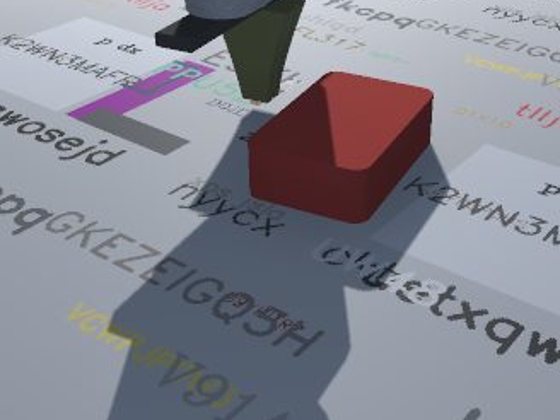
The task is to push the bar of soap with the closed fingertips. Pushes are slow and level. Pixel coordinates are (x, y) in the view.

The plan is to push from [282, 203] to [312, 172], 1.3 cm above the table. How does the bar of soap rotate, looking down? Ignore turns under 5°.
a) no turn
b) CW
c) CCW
a
